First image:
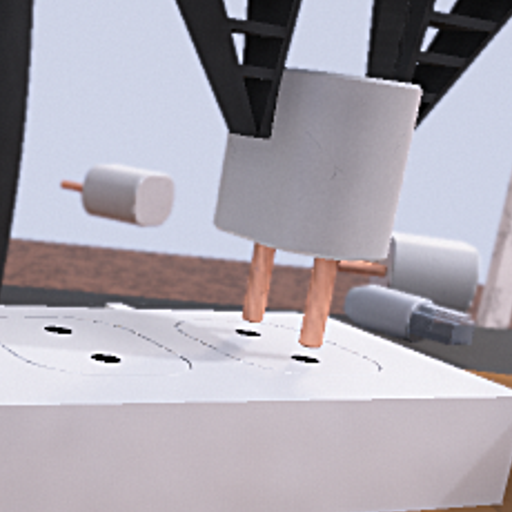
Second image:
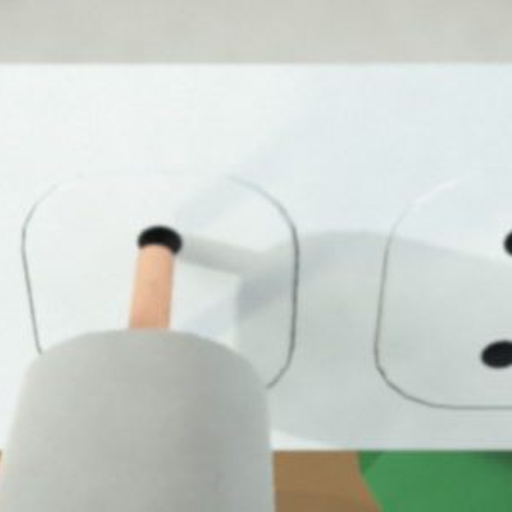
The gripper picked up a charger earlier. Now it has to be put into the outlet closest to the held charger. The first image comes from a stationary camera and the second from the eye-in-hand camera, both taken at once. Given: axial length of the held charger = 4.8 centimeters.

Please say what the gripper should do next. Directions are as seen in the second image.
It's lined up and straight, so slide it straight in.
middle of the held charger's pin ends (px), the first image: [279, 333]
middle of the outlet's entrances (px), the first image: [275, 345]
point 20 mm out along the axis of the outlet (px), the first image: [294, 243]
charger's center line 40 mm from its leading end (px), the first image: [319, 121]
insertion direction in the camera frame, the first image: [-0.13, 0.95, 0.30]
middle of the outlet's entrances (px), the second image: [162, 301]
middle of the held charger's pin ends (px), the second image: [158, 316]
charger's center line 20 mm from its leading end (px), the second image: [145, 469]
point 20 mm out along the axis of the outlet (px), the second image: [151, 447]
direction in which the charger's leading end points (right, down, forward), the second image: [0.00, -0.51, 0.86]
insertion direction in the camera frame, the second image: [0.00, -0.51, 0.86]
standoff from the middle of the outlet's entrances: 3 mm
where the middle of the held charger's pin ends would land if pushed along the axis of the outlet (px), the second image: [160, 300]
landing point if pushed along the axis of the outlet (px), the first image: [277, 346]
